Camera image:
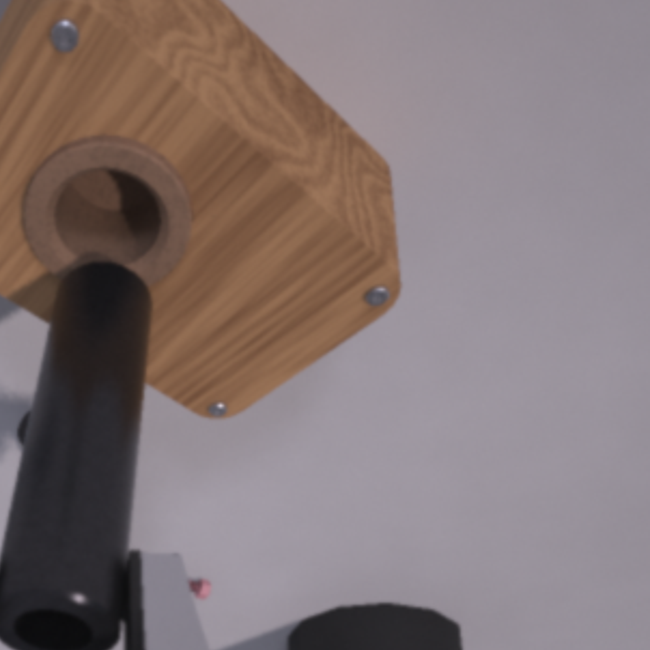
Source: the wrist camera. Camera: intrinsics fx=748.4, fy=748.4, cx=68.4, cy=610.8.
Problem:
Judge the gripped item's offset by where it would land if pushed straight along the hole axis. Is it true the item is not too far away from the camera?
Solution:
No
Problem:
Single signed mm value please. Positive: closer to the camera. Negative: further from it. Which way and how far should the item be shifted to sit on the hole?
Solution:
15.5
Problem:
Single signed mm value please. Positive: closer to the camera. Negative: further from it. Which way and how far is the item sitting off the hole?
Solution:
-15.5
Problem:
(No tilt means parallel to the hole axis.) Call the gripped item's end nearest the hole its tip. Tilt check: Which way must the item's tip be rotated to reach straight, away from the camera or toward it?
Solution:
The tip must be rotated 7.5° toward the camera.
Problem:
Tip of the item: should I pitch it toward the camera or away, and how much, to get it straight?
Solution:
Toward, 7.5°
